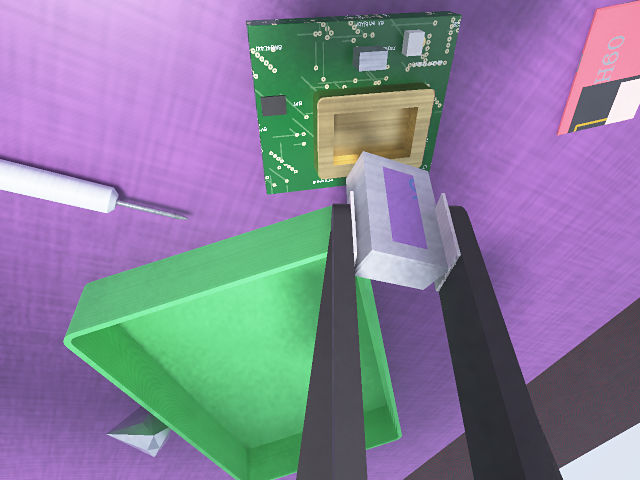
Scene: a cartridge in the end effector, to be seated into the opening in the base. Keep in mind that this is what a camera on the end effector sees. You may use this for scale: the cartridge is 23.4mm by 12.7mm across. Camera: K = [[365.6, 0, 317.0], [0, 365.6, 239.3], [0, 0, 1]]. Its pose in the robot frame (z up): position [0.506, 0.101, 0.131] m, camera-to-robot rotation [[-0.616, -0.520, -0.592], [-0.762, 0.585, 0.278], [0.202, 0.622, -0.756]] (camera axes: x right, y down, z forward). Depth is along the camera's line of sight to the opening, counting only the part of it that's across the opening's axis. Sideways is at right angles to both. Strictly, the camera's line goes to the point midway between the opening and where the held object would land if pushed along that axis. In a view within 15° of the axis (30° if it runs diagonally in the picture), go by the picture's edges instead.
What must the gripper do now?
Swing the cartridge's tail end 18.6° to the right and 4.5° nearer to the camera, pivoting on its leading end. Turn it 19.7° anticlockwise, as seen from its tail end. Shift the cartridge 4.1 mm to the right and 5.1 mm nearer to the camera. Then push it straight in.
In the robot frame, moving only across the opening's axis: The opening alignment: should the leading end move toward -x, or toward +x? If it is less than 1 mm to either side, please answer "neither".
+x
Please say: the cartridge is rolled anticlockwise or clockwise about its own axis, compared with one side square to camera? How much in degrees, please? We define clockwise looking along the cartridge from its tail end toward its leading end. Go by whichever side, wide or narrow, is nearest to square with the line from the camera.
34.7° clockwise
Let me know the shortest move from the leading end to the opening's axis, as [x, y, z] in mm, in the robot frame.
[5.1, -4.2, 0.0]
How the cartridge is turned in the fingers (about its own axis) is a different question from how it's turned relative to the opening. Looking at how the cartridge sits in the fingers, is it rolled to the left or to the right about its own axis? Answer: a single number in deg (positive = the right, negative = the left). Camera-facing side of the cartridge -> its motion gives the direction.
19.7
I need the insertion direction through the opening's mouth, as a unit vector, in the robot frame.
[0.00, 0.00, -1.00]
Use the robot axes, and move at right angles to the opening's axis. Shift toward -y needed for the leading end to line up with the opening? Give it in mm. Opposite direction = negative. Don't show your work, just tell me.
4.2
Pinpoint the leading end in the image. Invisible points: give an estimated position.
(386, 173)
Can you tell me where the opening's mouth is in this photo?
(374, 137)
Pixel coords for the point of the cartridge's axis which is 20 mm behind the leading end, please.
(392, 221)
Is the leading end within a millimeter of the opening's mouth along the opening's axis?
No
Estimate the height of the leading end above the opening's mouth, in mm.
14.3
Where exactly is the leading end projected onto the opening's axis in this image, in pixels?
(388, 155)
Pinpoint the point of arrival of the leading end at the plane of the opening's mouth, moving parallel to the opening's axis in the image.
(372, 154)
